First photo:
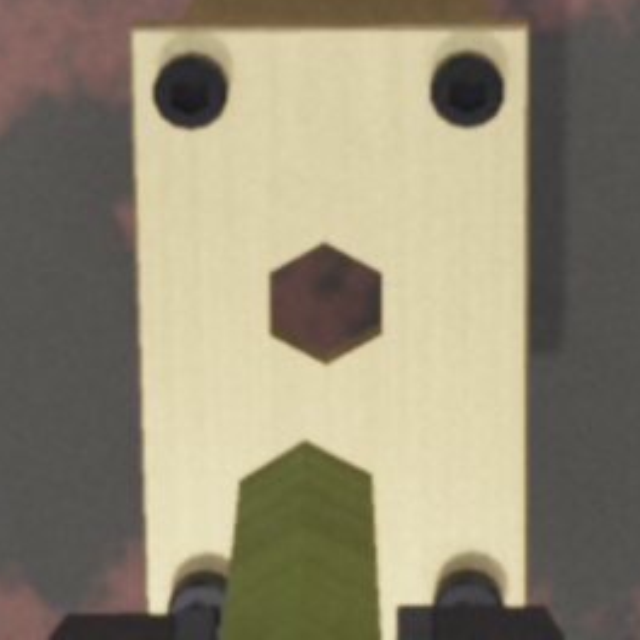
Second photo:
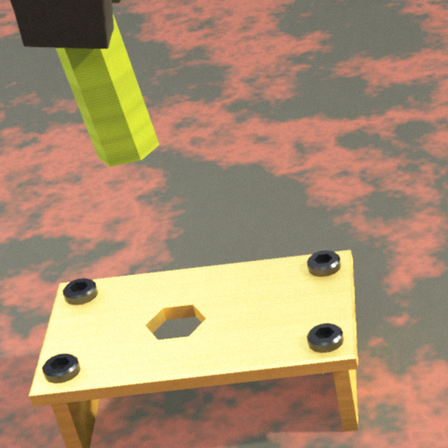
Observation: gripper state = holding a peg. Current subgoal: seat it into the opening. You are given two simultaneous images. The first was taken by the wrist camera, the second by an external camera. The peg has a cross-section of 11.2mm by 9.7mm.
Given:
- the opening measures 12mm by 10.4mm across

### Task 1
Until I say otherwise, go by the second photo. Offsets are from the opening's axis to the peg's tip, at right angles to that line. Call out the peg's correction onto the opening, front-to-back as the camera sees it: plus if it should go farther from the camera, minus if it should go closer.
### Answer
-0.7 mm
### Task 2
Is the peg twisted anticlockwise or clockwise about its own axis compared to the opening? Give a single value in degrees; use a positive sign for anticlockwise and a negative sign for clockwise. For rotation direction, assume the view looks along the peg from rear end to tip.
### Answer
1
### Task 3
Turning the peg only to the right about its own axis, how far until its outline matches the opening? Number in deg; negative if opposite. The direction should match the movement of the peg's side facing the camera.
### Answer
-1
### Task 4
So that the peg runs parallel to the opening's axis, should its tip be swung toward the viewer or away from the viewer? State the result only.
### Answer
Away
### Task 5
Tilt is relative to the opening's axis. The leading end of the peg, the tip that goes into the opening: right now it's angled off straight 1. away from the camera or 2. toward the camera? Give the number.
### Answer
2
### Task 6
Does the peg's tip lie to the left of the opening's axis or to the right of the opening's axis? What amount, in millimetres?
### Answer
0.3 mm left
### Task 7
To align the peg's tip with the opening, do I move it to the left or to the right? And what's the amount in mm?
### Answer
0.3 mm right
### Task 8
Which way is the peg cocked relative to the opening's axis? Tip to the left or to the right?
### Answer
Right
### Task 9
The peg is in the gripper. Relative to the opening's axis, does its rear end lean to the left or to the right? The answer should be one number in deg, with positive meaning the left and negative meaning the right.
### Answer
5
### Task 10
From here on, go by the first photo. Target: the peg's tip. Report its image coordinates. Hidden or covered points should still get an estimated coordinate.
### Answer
(306, 514)
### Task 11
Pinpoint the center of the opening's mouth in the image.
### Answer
(325, 304)
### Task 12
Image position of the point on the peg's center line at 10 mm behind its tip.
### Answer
(305, 577)
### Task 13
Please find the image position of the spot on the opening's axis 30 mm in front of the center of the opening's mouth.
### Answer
(305, 467)
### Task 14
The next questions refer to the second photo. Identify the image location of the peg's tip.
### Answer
(128, 151)
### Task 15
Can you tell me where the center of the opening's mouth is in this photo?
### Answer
(175, 322)
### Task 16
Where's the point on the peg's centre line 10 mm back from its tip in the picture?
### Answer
(109, 100)
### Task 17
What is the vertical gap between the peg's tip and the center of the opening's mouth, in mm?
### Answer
37.9
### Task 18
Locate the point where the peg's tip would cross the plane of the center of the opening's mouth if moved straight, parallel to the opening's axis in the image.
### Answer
(173, 320)
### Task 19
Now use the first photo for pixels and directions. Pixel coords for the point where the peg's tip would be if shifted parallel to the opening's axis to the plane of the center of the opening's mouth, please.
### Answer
(331, 298)
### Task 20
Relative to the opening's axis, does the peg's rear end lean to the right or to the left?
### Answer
Right
